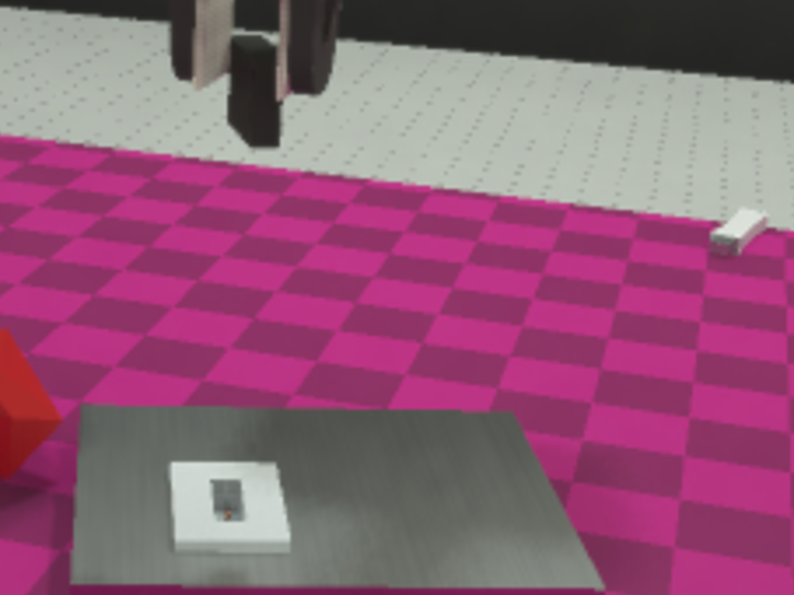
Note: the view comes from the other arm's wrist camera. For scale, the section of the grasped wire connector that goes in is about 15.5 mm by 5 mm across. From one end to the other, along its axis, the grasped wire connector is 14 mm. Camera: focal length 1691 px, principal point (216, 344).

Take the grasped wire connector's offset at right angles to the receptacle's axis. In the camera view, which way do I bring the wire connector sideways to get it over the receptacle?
To the left

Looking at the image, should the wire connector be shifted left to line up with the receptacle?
Yes

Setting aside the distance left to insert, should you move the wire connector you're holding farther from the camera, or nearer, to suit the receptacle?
Farther
